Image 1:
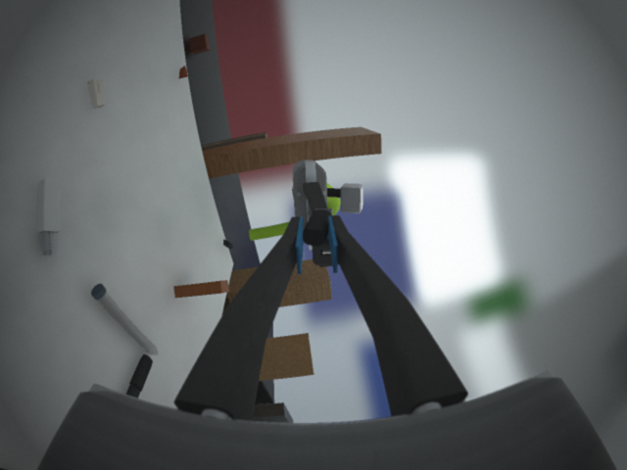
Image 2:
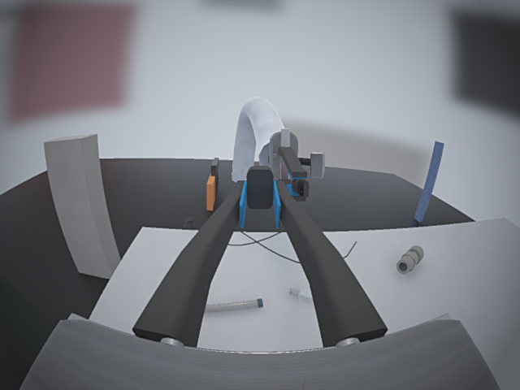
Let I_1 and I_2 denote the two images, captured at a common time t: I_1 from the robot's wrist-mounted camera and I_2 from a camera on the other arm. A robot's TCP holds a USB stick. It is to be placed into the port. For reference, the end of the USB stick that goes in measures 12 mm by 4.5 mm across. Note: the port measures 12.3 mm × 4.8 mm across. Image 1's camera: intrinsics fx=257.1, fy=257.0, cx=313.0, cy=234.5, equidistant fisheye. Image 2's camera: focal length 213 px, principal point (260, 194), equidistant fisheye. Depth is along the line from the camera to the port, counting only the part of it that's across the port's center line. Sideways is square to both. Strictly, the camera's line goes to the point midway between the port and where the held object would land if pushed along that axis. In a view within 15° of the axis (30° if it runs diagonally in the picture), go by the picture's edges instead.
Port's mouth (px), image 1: (328, 252)
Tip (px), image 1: (324, 211)
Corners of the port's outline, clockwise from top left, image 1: (320, 249), (336, 249), (336, 254), (320, 255)
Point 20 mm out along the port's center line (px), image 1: (330, 265)
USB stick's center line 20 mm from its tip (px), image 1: (320, 220)
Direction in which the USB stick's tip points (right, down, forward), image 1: [0.16, -0.38, 0.91]
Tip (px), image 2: (306, 189)
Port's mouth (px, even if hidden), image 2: (263, 185)
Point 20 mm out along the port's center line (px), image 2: (263, 180)
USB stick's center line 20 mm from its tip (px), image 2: (301, 187)
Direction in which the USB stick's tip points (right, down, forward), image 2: [0.00, 0.12, -0.99]
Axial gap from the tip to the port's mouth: 1.1 mm
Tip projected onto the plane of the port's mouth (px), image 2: (306, 189)
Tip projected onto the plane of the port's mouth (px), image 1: (324, 211)
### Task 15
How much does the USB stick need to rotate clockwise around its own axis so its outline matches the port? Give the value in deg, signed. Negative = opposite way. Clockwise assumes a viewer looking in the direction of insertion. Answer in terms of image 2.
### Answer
0
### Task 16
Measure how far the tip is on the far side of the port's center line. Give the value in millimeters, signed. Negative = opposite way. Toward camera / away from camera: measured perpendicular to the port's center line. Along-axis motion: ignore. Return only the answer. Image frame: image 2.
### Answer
17.3
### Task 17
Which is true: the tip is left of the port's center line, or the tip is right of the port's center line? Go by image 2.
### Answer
Right
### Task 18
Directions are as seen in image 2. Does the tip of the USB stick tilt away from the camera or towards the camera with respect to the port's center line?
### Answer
Towards
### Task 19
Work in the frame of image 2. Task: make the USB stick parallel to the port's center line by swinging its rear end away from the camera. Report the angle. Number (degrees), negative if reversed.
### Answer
-8
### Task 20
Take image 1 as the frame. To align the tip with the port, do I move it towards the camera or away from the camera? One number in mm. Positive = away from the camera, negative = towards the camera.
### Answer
33.4
